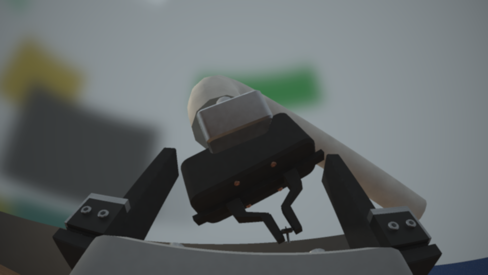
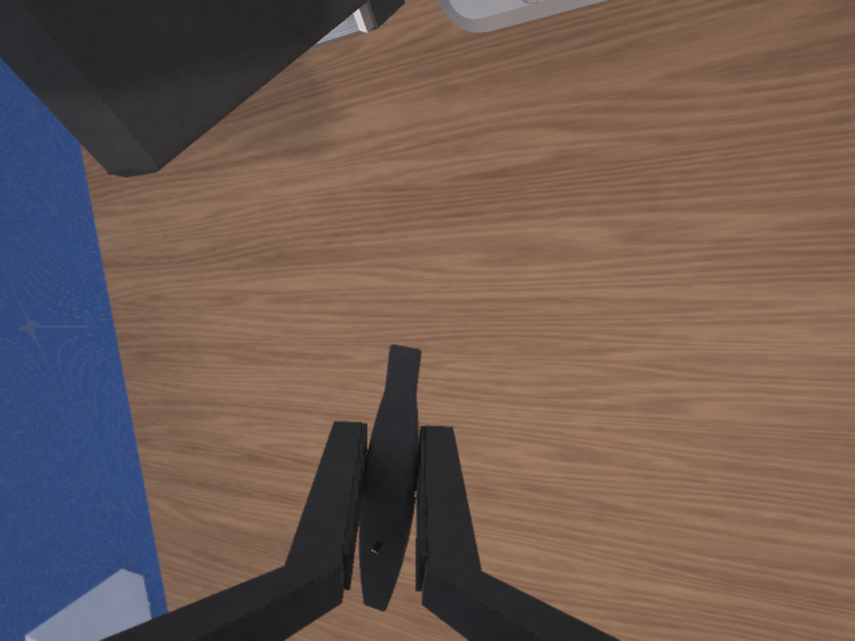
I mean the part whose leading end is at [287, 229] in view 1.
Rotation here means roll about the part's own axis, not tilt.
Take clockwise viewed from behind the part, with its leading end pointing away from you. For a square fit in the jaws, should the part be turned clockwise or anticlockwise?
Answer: Clockwise
